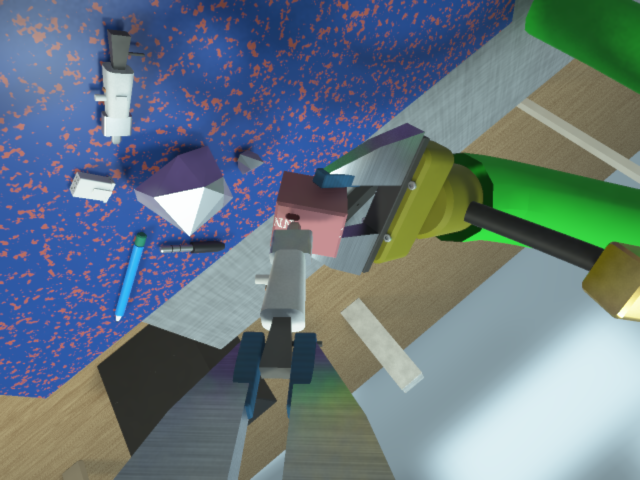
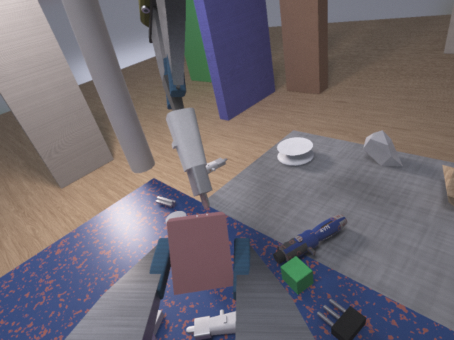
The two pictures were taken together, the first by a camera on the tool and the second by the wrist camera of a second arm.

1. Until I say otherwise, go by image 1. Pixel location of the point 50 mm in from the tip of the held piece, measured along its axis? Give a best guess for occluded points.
[282, 322]
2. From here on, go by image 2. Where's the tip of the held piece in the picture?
[207, 208]
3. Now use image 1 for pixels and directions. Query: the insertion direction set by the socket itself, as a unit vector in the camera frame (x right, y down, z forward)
[0.04, -0.58, 0.81]
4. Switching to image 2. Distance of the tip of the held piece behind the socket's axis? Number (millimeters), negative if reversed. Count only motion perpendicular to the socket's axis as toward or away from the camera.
-1.3
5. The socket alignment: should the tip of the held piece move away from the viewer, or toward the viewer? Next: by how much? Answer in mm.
Away, 1.3 mm
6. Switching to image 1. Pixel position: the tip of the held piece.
[294, 223]
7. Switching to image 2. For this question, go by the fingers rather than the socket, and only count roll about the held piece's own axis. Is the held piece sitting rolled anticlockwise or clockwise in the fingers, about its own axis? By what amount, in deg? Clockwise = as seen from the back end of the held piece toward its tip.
0°
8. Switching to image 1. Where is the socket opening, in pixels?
[292, 217]
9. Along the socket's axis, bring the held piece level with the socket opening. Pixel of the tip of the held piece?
[295, 220]
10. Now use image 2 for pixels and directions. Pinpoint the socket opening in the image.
[210, 212]
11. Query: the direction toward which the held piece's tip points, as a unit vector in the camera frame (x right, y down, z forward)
[0.29, 0.95, -0.09]
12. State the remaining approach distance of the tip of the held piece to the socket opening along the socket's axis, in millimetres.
2.4 mm
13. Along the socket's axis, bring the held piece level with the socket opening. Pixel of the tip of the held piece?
[207, 213]
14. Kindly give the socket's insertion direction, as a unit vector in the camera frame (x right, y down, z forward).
[0.13, 0.98, -0.13]
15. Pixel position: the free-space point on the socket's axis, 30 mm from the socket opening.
[203, 153]
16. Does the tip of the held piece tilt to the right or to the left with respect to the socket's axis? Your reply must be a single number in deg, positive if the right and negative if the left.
9
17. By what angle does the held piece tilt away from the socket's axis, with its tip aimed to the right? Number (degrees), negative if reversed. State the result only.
9
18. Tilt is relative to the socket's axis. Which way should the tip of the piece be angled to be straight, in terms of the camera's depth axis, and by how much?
Toward the camera, 2°
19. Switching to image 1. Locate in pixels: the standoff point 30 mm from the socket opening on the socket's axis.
[285, 260]
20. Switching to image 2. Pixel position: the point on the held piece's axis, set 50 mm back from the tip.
[179, 113]
